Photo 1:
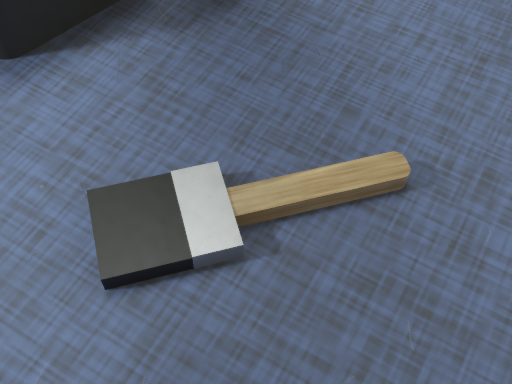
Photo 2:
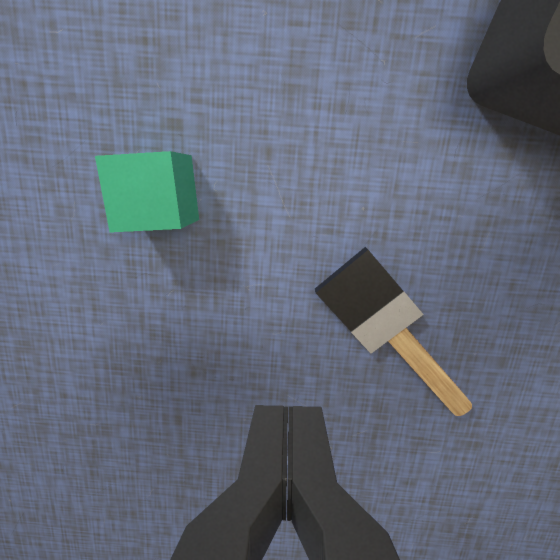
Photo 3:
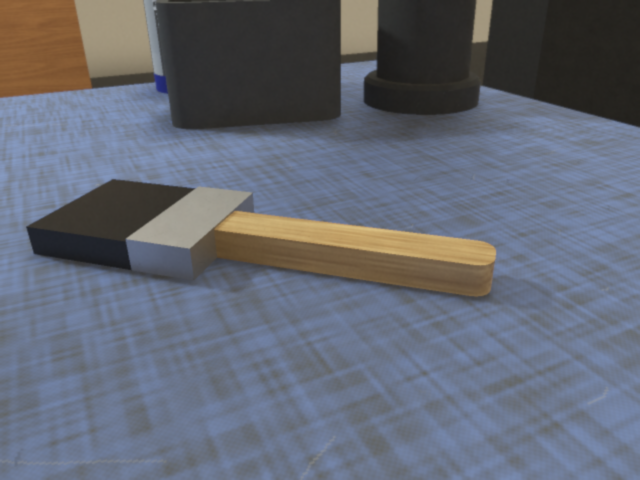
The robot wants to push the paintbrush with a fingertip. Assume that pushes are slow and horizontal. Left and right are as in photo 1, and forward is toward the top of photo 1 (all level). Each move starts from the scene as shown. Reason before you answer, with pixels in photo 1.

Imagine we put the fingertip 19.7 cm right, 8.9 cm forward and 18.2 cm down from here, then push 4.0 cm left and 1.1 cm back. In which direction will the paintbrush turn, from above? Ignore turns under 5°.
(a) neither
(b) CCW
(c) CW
Center of mass: (222, 209)
Path: (432, 162) to (363, 178)
The line of the push goes through the center of mass.
That leaves almost no lever to turn it.
Answer: a

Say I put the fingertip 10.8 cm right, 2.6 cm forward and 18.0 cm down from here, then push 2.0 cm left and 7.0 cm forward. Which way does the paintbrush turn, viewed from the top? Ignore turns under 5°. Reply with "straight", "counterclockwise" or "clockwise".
Center of mass: (222, 209)
Path: (277, 260) to (239, 149)
Looking along the push, its line passes 1.9 cm right of the center of mass.
Pushing on the right turns it counterclockwise.
Answer: counterclockwise

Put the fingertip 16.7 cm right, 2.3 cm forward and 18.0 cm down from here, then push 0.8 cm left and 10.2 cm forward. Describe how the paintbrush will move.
Center of mass: (222, 209)
Path: (395, 266) to (360, 112)
Looking along the push, its line passes 8.5 cm right of the center of mass.
Pushing on the right turns it counterclockwise.
Answer: It slides, and turns counterclockwise by about 30° (seen from above).

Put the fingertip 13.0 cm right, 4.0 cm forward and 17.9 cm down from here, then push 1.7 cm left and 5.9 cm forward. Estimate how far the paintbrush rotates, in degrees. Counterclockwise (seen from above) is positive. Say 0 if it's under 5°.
Center of mass: (222, 209)
Path: (319, 235) to (283, 143)
Looking along the push, its line passes 4.4 cm right of the center of mass.
Pushing on the right turns it counterclockwise.
Answer: 34

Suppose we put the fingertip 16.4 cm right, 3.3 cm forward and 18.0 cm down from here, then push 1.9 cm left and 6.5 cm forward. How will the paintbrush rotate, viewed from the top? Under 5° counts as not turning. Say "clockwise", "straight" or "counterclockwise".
Center of mass: (222, 209)
Path: (386, 248) to (340, 146)
Looking along the push, its line passes 7.5 cm right of the center of mass.
Pushing on the right turns it counterclockwise.
Answer: counterclockwise
